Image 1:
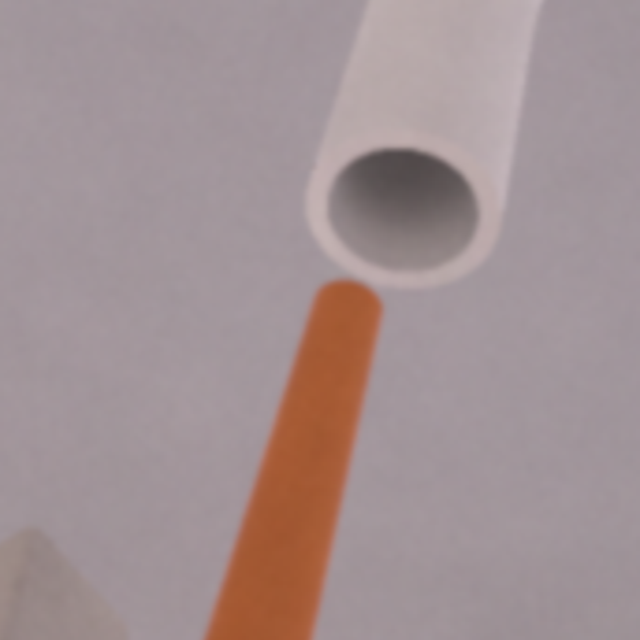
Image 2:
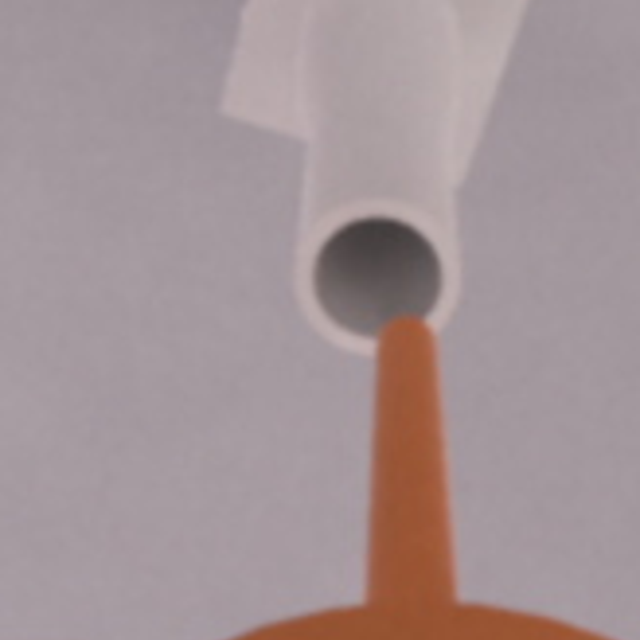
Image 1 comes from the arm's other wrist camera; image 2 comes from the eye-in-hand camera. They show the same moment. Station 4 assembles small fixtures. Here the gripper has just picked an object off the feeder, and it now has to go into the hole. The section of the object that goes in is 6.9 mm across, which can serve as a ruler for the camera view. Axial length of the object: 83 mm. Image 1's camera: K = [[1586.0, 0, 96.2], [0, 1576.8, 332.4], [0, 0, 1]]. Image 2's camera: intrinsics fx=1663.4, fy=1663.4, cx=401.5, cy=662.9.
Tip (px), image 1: (347, 307)
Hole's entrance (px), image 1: (402, 211)
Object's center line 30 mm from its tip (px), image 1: (271, 590)
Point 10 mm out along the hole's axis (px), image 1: (384, 280)
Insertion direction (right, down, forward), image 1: [0.28, -0.62, 0.73]
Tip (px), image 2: (405, 344)
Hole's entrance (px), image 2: (377, 279)
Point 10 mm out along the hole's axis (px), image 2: (377, 322)
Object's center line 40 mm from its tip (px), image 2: (410, 585)
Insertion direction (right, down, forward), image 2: [-0.01, -0.59, 0.80]
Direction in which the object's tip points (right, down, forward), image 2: [-0.01, -0.59, 0.80]
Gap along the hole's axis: 16.4 mm
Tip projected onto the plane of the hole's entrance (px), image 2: (404, 272)
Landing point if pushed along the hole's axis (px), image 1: (379, 191)

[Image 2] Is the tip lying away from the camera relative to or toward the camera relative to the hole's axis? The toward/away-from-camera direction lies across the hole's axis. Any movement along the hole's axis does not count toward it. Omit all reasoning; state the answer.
Toward

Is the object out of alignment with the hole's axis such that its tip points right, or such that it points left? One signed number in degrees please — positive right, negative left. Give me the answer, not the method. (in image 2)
0

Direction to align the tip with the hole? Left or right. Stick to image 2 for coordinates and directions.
Left

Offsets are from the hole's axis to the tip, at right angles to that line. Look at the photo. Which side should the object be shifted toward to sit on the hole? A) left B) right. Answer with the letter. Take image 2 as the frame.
A

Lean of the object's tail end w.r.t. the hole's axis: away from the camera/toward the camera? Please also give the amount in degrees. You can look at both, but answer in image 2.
0 degrees

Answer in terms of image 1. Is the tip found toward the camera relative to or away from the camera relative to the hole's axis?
Toward

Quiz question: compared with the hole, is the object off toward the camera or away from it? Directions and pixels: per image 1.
Toward it
